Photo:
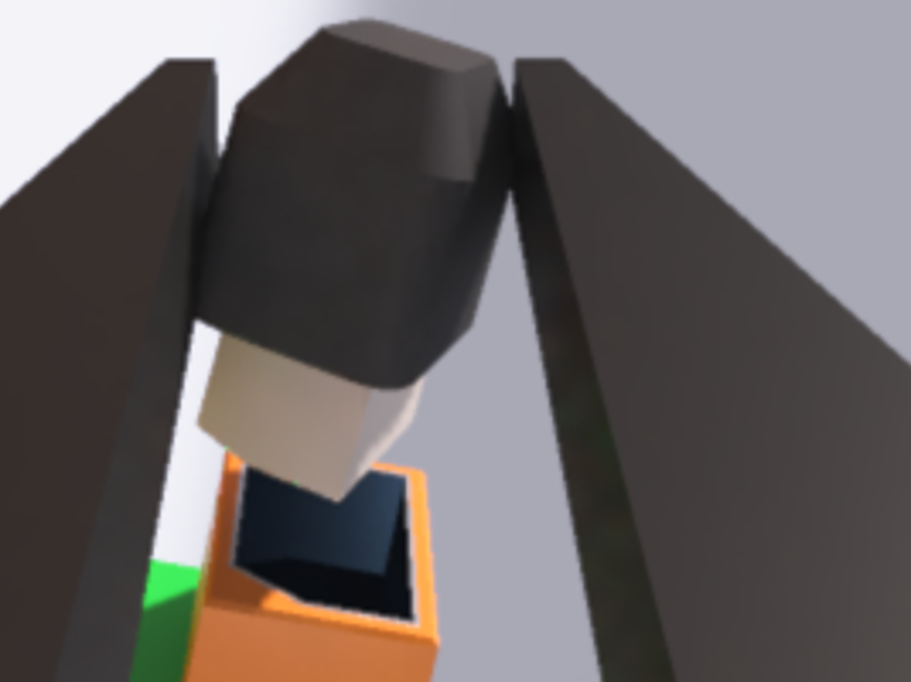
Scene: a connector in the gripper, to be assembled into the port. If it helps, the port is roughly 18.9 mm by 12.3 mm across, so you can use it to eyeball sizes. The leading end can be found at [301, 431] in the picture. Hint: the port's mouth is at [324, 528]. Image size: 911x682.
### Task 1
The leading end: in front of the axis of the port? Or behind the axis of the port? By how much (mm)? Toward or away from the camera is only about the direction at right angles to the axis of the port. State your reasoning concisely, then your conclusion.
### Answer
Leading end at [301, 431], port at [324, 528]
Gap along the axis ≈ 6.3 mm
Pushed straight in, it lands at [285, 510]
Its miss has a component of 9.0 px away from the viewer
Scale that way ≈ 7.45 px/mm
Offset = 9.0 / 7.45 = 1.2 mm
Answer: behind, 1.2 mm
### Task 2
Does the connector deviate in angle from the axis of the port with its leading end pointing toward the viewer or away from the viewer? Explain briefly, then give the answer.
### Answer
Leading end at [301, 431]
20 mm back along its center line: [376, 164]
If it were straight, that would be at [357, 169]
The difference has a component of 10.6 px away from the viewer
At about 4.66 px/mm, that's 10.6 / 4.66 = 2.3 mm
Its rear end leans asin(2.3 / 20) = 7° that way, so its leading end points toward the viewer
Answer: toward
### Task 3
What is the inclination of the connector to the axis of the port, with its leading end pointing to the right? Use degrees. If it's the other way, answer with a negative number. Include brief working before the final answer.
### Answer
Leading end at [301, 431]
20 mm back along its center line: [376, 164]
If it were straight, that would be at [357, 169]
The difference has a component of 17.8 px to the right
At about 14.31 px/mm, that's 17.8 / 14.31 = 1.2 mm
Its rear end leans asin(1.2 / 20) = 3° that way, so its leading end points to the left
Answer: -3
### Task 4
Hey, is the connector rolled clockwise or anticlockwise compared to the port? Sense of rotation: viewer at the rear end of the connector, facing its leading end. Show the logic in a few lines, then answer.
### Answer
Across its leading end, its midline runs from [228, 402] to [377, 461]
Matched to the port, that would run from [222, 411] to [381, 451]
So it's rolled about 19° clockwise
Answer: clockwise
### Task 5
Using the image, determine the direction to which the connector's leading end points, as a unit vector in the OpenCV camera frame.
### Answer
[-0.27, 0.96, 0.07]
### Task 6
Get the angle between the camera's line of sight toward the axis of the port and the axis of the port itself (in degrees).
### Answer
60°
